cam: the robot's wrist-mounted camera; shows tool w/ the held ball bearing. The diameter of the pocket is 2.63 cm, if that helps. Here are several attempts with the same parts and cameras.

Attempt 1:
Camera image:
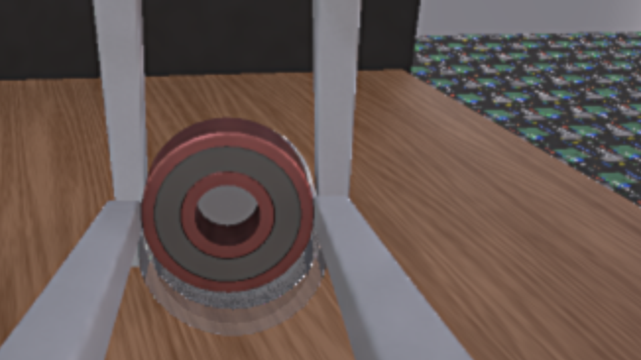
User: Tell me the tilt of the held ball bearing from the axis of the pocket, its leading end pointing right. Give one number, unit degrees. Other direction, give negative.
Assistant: 0.0
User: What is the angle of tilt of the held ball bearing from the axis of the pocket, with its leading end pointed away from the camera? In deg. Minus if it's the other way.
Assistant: 0.0
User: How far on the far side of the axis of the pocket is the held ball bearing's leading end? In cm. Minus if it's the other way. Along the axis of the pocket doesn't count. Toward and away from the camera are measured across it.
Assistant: -1.10

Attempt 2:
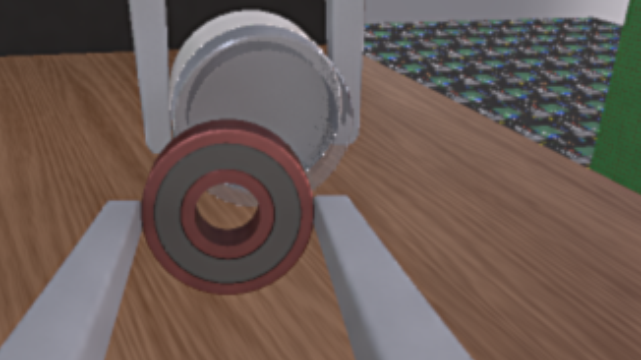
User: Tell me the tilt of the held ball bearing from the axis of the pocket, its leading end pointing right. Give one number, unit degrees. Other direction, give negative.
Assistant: 3.2
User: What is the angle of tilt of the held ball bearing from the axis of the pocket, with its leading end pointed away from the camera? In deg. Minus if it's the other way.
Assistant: 7.0
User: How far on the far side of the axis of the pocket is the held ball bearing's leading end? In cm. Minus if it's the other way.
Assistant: 0.44

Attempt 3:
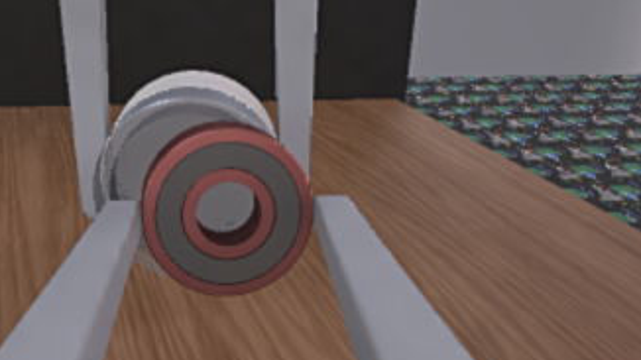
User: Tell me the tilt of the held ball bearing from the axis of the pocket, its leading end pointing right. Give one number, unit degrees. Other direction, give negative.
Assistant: -5.9
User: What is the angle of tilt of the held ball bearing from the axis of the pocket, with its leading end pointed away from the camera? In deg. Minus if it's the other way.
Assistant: 5.8
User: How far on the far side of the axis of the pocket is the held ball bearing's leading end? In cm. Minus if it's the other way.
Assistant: -0.04

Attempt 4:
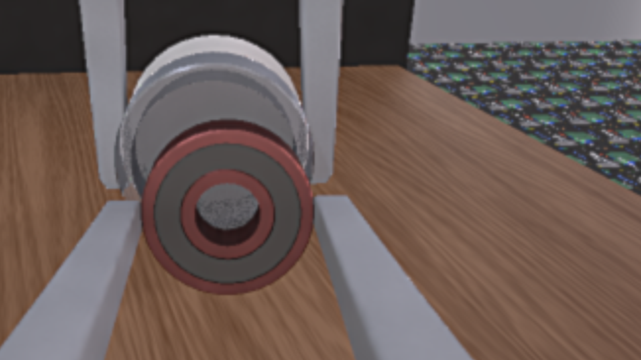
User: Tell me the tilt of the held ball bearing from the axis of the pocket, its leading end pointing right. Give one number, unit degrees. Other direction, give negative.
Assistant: 0.4
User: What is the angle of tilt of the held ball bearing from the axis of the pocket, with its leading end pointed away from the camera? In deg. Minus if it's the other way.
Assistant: 4.3
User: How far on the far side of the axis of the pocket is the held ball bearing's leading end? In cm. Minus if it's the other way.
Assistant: 0.57

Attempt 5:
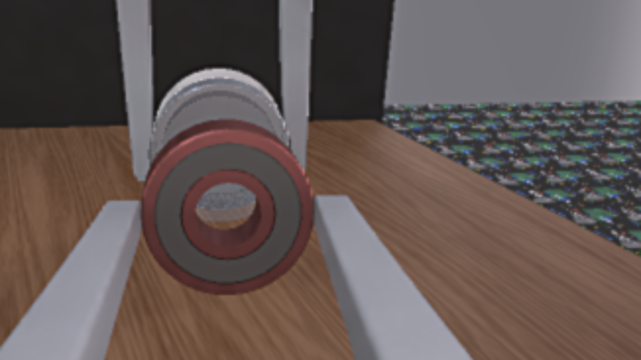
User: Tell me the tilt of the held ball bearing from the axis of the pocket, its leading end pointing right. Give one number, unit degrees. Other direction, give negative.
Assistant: -2.2
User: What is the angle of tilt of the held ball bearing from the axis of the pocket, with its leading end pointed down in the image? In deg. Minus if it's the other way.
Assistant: 0.1
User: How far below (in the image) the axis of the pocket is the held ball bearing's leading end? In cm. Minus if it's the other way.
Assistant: -0.55

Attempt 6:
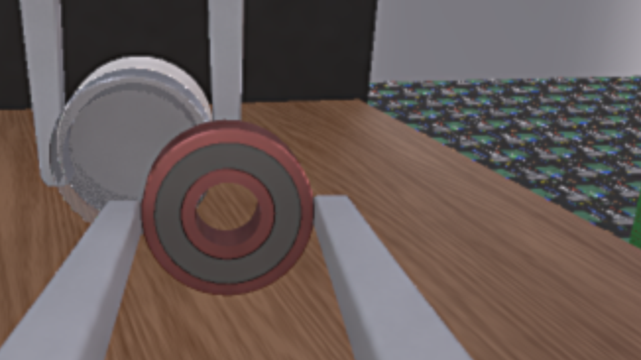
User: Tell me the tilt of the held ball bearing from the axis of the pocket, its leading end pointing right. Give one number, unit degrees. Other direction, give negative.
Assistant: 0.4
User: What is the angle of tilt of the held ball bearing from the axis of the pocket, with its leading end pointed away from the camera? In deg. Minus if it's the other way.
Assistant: 3.0
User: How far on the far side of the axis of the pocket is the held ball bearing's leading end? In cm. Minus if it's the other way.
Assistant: -0.24
